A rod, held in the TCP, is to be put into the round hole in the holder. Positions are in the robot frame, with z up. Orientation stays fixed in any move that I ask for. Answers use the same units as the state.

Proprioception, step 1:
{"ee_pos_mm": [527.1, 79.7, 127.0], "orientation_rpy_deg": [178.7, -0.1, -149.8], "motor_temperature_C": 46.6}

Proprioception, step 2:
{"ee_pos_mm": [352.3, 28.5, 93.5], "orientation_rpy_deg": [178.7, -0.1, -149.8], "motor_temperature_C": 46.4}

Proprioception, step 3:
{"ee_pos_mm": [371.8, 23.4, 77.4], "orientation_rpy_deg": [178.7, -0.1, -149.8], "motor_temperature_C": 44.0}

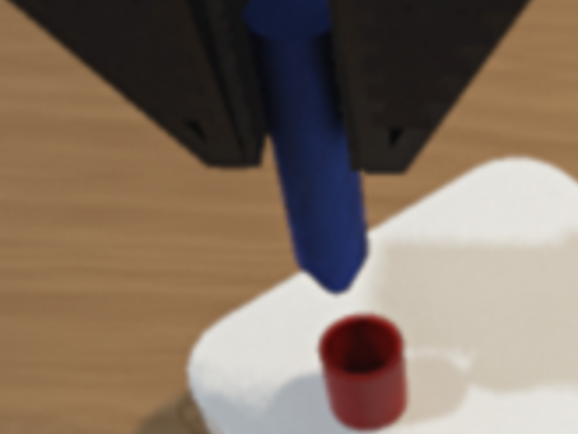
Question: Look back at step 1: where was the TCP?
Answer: [527.1, 79.7, 127.0]
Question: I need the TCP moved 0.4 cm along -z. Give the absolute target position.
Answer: [371.8, 23.4, 73.4]
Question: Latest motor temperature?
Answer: 44.0 C
